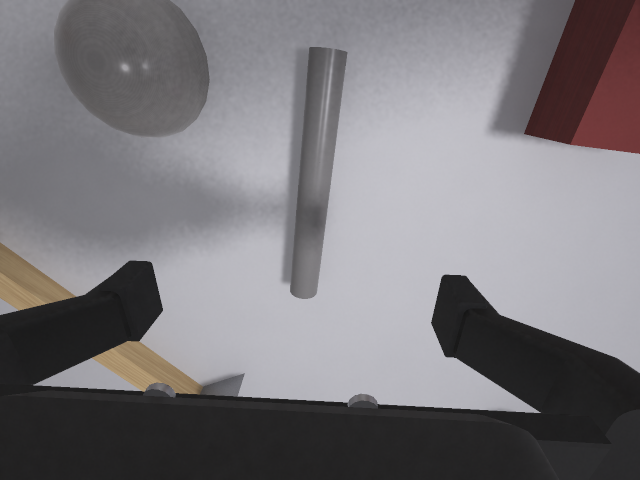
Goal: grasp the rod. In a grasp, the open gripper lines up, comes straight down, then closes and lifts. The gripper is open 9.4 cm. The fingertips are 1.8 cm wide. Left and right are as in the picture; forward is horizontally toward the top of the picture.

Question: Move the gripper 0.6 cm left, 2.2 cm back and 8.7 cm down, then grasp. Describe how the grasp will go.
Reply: It's held firmly, and lifts cleanly.

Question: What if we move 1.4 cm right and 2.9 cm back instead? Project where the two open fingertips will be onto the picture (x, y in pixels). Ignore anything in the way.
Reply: (212, 352) and (461, 365)
